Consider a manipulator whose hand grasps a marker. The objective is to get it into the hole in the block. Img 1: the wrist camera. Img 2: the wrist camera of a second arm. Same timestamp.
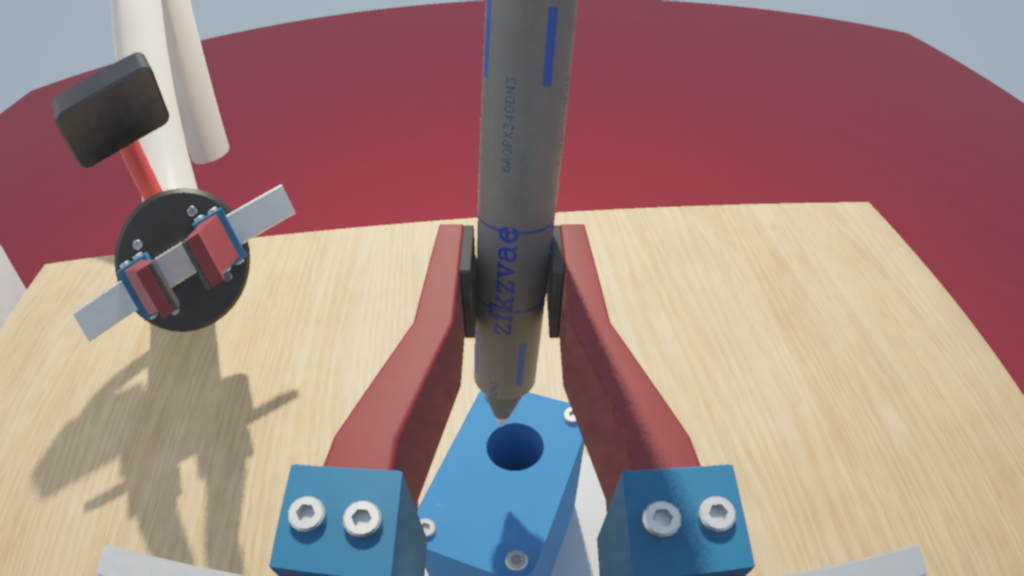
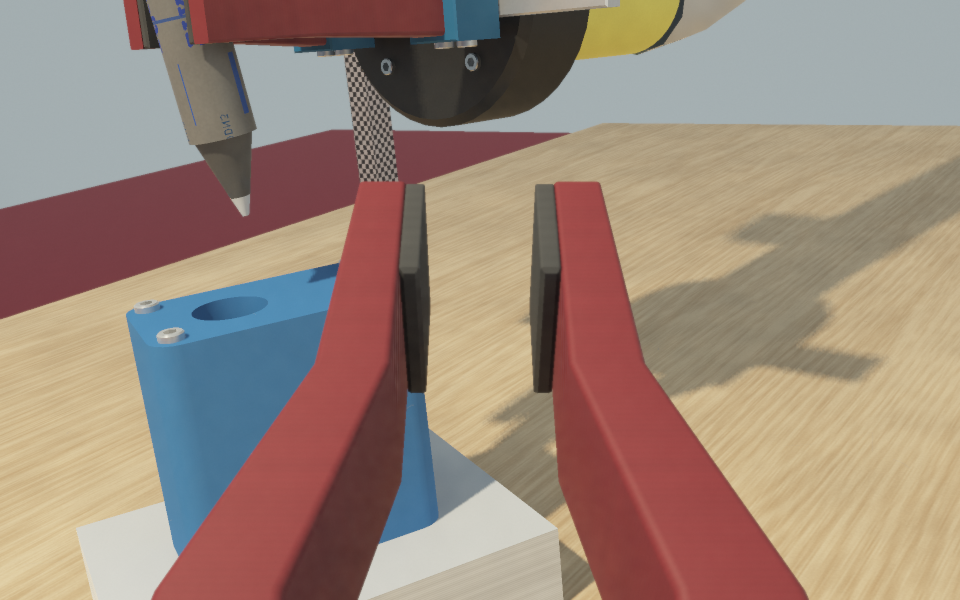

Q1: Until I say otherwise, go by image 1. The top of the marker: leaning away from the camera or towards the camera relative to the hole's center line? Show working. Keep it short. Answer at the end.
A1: If it were straight, the marker would be seen about 35° from end-on
It's seen about 40° from end-on
Its top leans 40 - 35 = 5° away from the camera, so its bottom points towards the camera
=> Away

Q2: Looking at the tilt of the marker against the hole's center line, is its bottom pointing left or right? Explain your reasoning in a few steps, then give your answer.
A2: Bottom at [501, 424]
50 mm back along its center line: [511, 281]
If it were straight, that would be at [493, 292]
The difference has a component of 18.9 px right
At about 4.51 px/mm, that's 18.9 / 4.51 = 4.2 mm
Its top leans asin(4.2 / 50) = 5° that way, so its bottom points left
=> Left

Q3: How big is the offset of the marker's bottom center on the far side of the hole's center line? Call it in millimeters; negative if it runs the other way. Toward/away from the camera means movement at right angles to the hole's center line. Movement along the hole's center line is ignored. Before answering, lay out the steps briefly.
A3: Image 1: bottom at [501, 424], hole at [515, 446]
Image 2: bottom at [245, 215], hole at [230, 308]
Let g be the gap along the axis, d the offset away from image 1's camera, and s the offset to the right in image 1
s ≈ -3.8 mm
In image 1 it looks 6.5 mm out along the axis: 0.54 g + 0.84 d + 0.02 s = 6.5
In image 2 it looks 21.5 mm out along the axis: 0.96 g - 0.16 d + 0.23 s = 21.5
Solving: g = 22.2 mm, d = -6.5 mm
=> -6.5
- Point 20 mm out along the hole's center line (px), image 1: [513, 410]
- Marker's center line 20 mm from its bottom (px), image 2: [222, 134]
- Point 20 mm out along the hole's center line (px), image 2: [216, 229]
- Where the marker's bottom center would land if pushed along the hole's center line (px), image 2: [260, 302]
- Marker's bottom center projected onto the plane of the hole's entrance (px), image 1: [503, 463]

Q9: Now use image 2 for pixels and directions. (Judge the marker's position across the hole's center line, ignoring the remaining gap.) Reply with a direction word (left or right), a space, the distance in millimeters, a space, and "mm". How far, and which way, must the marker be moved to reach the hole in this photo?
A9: left 7.4 mm

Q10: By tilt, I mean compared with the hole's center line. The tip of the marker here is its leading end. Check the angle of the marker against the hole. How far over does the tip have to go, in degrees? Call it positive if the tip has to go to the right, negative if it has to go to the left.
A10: -7°

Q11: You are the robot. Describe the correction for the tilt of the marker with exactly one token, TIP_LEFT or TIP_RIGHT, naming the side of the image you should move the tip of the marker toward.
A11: TIP_LEFT
